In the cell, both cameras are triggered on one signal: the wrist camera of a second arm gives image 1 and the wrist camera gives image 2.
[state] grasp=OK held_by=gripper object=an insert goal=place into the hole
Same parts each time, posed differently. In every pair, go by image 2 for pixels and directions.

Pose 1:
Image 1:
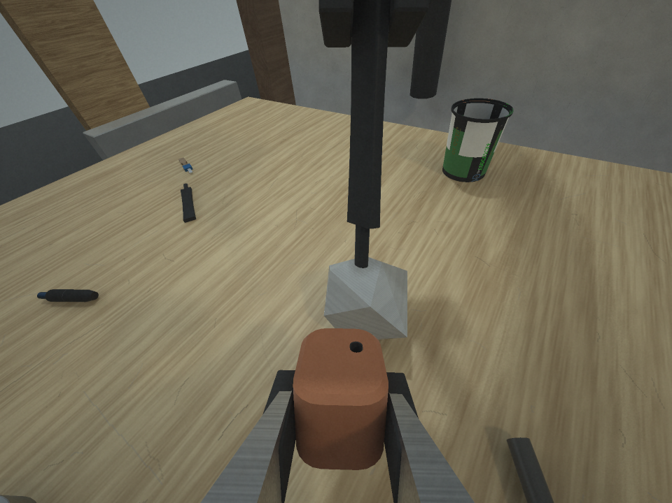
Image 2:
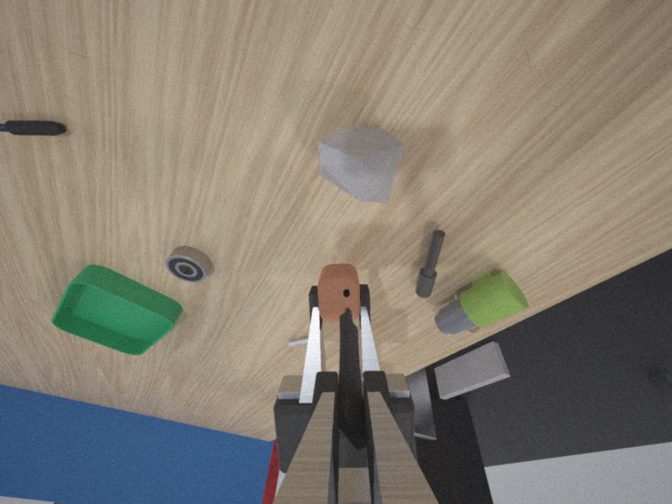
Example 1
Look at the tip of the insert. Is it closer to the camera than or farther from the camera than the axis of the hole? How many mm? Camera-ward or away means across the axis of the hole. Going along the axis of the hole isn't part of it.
closer, 1.5 mm
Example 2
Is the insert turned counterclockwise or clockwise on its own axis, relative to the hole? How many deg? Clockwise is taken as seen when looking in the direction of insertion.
counterclockwise, 32°
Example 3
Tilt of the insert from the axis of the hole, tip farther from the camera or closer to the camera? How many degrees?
0°
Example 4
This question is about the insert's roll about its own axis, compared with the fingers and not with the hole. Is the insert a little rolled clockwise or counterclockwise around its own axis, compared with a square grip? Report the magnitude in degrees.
counterclockwise, 32°
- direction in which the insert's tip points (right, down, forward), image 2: [0.03, -0.25, 0.97]

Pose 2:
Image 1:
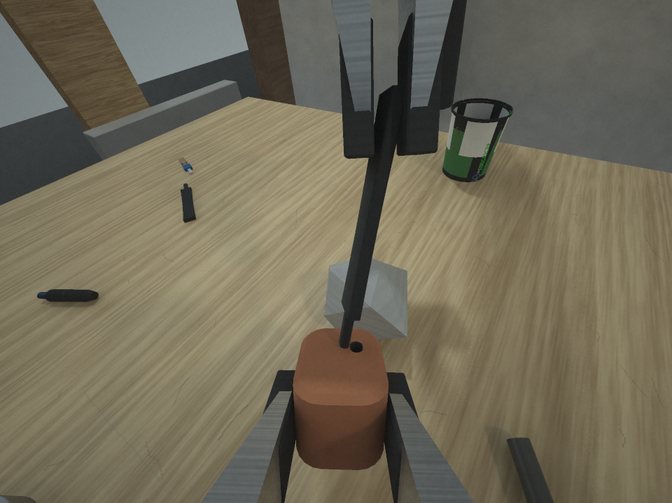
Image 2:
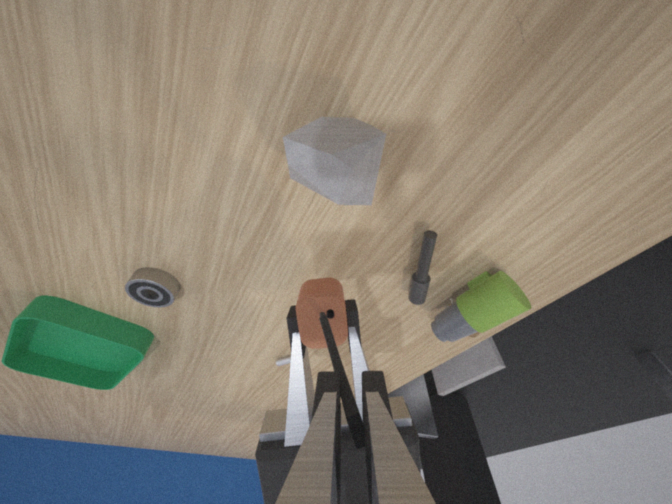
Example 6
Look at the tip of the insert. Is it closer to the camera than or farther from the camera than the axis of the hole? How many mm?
farther, 0.4 mm
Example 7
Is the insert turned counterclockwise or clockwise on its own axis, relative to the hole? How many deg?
counterclockwise, 10°
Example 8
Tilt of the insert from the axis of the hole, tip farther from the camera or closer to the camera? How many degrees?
farther, 2°
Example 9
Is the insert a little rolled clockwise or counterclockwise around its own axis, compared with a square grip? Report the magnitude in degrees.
counterclockwise, 14°
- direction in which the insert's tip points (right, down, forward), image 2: [-0.18, -0.22, 0.96]
